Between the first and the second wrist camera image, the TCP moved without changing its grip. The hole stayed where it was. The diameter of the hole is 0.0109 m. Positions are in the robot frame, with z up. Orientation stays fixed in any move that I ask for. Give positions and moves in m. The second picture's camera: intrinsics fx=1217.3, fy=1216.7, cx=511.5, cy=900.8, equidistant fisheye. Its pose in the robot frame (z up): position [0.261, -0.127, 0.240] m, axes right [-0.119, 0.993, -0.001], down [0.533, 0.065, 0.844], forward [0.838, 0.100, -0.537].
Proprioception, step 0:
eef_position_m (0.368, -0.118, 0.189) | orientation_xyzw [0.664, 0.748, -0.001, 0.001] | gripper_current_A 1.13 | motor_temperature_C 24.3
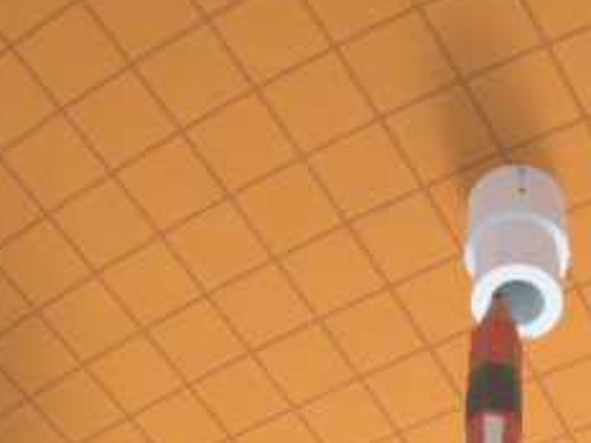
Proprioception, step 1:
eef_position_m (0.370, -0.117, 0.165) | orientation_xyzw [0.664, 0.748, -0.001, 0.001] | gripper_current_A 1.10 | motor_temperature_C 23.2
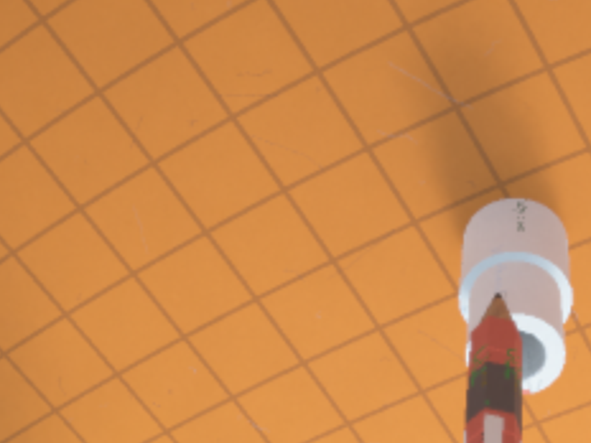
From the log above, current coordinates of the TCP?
(0.370, -0.117, 0.165)

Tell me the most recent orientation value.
[0.664, 0.748, -0.001, 0.001]

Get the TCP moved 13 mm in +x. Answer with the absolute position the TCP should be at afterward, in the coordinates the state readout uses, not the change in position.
(0.383, -0.117, 0.165)

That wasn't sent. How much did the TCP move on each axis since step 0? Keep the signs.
(0.002, 0.001, -0.024)
